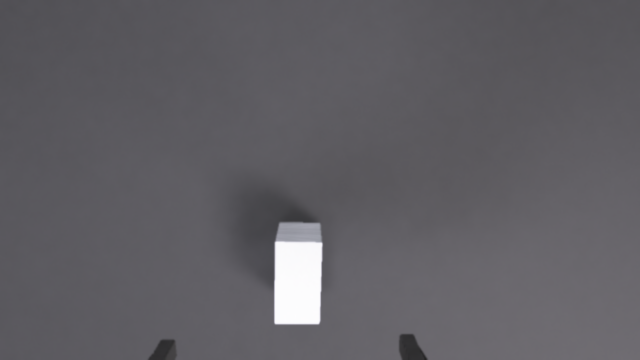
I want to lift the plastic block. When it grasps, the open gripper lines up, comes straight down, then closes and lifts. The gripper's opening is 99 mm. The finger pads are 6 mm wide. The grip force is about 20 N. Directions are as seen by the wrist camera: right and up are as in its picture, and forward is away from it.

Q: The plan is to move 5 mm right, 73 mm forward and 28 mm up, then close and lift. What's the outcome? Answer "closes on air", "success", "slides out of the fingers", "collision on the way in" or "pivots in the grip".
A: success

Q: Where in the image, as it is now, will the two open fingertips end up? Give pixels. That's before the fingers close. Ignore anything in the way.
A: [227, 252] and [382, 249]

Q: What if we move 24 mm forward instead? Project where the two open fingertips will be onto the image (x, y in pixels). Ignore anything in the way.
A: [194, 326] and [389, 322]

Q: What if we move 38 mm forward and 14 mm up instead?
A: [203, 291] and [384, 287]

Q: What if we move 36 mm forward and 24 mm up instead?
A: [201, 274] and [385, 270]
